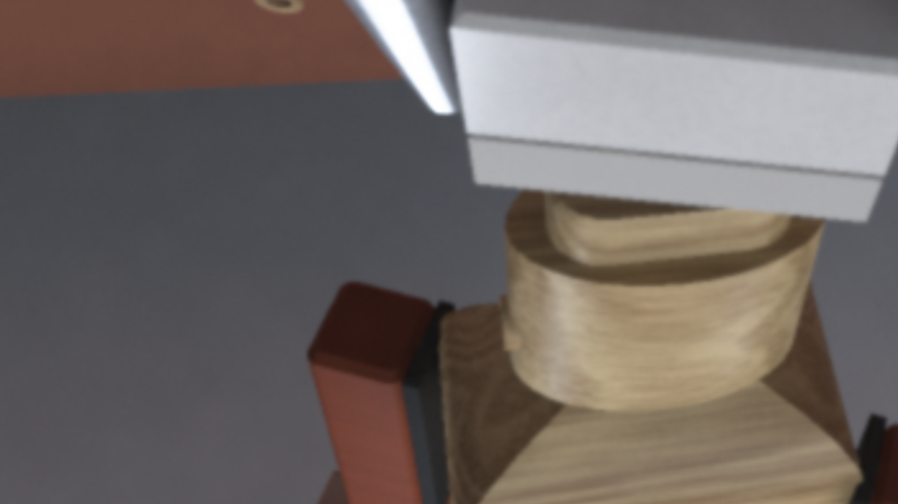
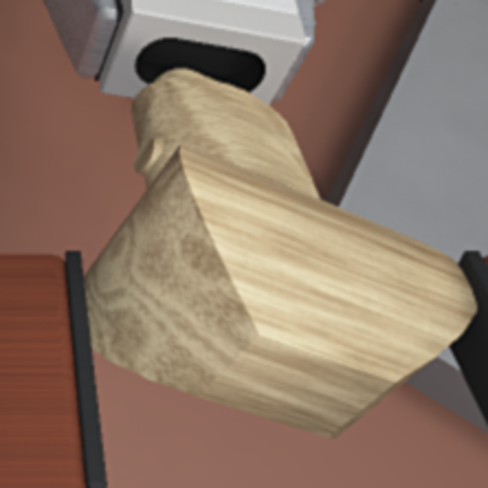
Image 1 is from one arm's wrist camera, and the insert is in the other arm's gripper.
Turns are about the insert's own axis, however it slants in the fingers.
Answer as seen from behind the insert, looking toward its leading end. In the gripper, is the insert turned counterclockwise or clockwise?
clockwise
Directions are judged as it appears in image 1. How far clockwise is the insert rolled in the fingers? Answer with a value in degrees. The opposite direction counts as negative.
-25
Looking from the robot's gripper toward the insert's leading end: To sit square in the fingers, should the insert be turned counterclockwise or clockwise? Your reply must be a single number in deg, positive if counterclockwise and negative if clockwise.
+25
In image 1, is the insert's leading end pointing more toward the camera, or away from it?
toward
